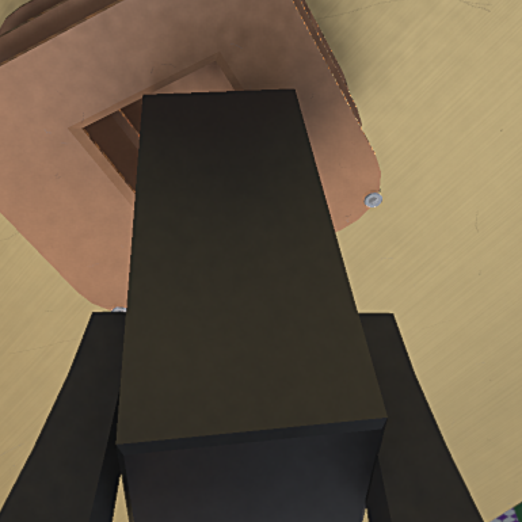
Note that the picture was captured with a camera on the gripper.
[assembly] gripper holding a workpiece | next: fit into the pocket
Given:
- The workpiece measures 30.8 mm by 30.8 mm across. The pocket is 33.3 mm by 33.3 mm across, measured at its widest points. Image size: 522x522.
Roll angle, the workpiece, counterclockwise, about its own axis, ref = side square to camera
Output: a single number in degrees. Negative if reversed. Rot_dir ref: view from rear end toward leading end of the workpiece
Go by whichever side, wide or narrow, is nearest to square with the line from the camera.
-3.9
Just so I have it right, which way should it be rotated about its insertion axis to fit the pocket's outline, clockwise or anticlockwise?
Anticlockwise
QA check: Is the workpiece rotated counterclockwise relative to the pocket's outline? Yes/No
No
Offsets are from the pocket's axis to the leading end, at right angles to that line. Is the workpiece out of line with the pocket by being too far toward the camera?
Yes
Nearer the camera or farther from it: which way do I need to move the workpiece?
Farther from it.
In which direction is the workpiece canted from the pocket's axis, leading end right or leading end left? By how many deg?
Left, 2.4°
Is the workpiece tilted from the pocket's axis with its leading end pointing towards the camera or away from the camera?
Towards
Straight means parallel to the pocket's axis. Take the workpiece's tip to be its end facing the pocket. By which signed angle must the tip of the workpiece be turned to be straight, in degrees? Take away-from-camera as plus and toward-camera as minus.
+3.8°
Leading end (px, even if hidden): (219, 148)
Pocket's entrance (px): (187, 153)
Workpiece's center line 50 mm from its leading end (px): (239, 359)
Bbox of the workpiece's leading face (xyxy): [147, 89, 290, 201]
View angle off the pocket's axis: 35.8°
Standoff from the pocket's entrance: 4 mm
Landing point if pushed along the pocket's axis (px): (219, 139)
